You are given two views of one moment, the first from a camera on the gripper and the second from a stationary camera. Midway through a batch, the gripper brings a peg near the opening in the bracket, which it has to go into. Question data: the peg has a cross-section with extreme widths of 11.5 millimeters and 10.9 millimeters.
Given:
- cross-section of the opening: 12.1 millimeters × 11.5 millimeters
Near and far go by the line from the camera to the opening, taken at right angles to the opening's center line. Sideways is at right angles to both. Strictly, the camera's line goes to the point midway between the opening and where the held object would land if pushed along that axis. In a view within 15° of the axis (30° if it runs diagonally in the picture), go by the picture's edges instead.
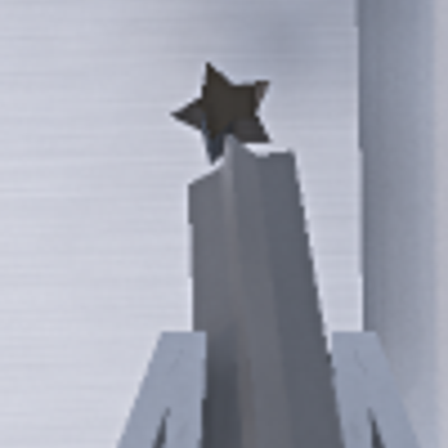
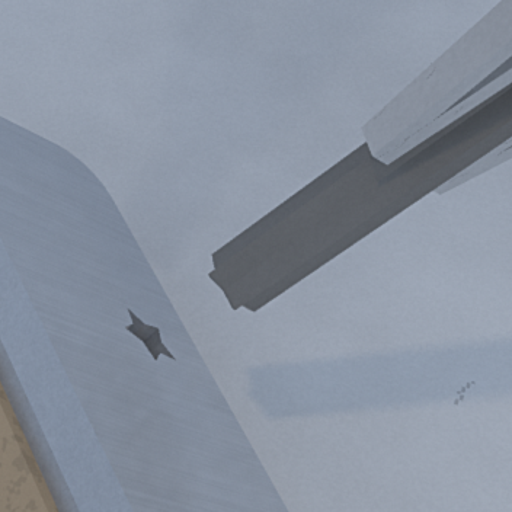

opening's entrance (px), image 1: (226, 113)
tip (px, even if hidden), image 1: (245, 181)
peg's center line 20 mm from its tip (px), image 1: (258, 291)
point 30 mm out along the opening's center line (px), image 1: (228, 227)
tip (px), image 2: (227, 287)
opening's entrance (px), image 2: (148, 336)
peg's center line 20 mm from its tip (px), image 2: (337, 209)
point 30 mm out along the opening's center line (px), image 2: (291, 208)
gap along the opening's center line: 14.8 mm
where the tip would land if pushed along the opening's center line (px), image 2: (159, 347)
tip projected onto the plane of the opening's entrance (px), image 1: (243, 128)

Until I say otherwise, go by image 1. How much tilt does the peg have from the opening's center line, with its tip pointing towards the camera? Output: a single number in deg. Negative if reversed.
7

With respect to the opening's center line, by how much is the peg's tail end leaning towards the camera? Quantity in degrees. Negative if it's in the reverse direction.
-7

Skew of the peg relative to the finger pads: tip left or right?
left

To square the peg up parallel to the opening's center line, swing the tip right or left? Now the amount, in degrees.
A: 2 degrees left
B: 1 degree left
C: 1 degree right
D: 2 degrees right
D

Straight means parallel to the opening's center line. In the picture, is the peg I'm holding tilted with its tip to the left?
Yes

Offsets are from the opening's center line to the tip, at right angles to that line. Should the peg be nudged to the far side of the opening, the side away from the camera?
No

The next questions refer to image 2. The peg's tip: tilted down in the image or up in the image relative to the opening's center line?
up

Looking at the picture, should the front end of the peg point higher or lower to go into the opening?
lower

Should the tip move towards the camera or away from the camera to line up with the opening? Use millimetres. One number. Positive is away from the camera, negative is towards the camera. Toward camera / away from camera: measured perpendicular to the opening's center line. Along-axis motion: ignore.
-0.5

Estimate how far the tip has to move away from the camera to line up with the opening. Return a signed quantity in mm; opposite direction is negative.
-0.5
